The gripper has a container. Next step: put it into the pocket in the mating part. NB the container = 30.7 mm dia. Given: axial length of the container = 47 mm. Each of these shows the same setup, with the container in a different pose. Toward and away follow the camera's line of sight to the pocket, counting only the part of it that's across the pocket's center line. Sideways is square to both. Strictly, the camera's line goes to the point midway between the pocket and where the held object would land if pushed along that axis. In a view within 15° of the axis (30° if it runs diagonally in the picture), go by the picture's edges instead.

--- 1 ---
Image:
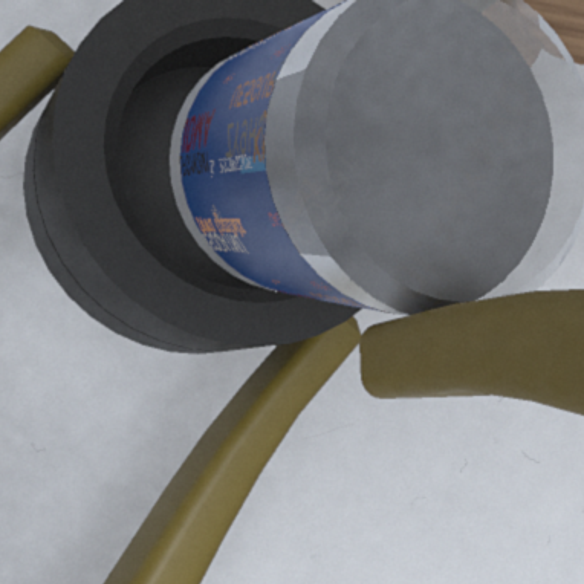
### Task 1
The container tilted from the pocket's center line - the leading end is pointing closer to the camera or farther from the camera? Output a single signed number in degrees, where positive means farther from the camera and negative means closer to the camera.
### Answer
5

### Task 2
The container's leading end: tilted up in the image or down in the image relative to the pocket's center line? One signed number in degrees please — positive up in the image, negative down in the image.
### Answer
7

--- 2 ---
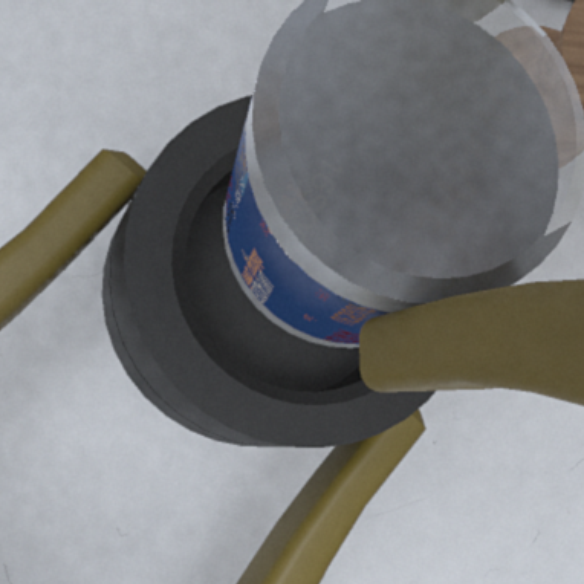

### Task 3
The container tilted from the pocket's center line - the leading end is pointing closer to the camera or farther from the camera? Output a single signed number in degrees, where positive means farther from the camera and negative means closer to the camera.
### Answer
7

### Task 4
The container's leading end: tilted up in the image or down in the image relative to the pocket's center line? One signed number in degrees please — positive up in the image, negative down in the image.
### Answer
-4

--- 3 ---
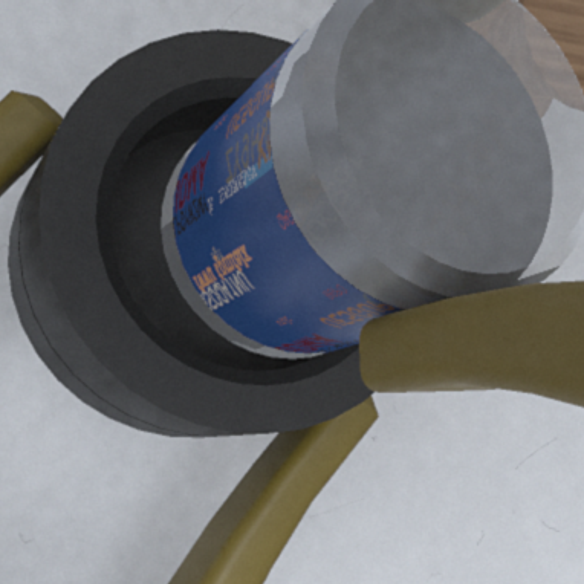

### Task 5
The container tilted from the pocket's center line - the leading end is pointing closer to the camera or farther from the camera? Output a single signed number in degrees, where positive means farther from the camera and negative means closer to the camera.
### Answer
-2

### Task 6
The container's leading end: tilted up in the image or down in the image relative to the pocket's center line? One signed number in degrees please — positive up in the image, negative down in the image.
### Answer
-1

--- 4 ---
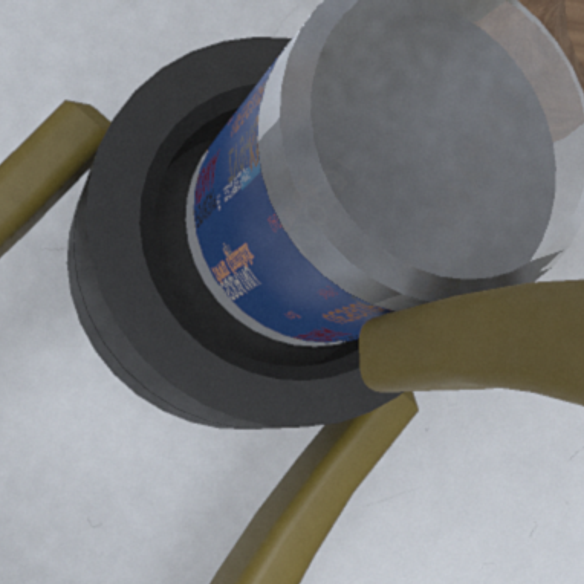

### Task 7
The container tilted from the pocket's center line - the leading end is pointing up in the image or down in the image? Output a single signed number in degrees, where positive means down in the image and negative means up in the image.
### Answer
0

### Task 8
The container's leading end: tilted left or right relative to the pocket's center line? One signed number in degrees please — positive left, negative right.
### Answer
0

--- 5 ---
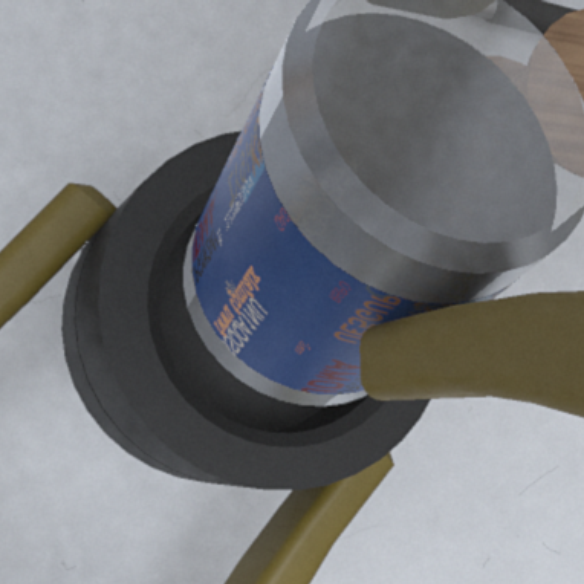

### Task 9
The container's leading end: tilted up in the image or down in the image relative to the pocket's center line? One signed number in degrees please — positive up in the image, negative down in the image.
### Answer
-14

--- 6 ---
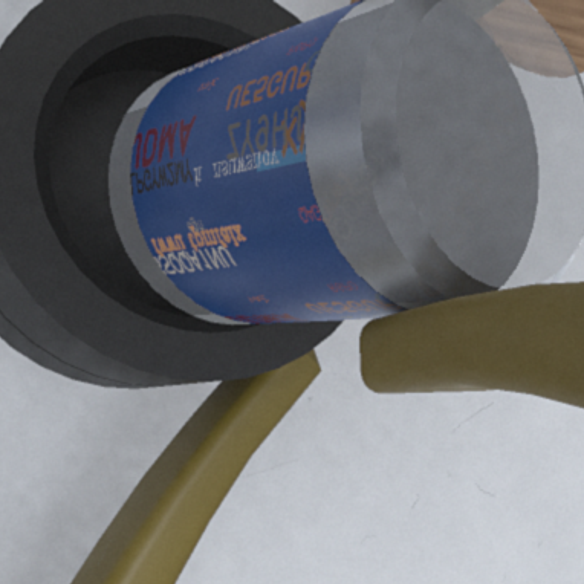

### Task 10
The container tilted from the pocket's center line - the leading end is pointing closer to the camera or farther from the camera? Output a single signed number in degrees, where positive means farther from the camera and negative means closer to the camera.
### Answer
-8

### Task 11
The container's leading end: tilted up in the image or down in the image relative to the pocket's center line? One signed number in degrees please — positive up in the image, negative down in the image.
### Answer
8

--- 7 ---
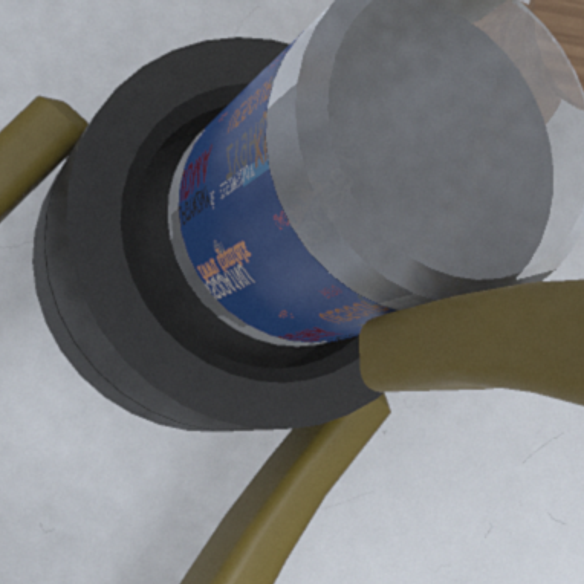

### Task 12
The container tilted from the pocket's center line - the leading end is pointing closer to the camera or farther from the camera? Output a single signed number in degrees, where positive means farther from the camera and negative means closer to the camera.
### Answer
0

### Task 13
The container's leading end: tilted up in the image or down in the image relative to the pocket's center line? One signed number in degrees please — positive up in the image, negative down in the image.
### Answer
0

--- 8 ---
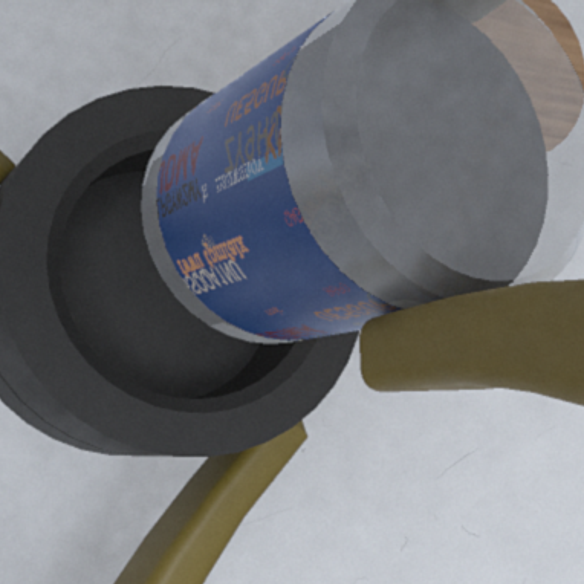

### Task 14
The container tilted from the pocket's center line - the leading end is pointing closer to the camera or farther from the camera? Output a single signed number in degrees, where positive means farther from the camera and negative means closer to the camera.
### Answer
-2

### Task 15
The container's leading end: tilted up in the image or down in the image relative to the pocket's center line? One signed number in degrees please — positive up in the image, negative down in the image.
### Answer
1
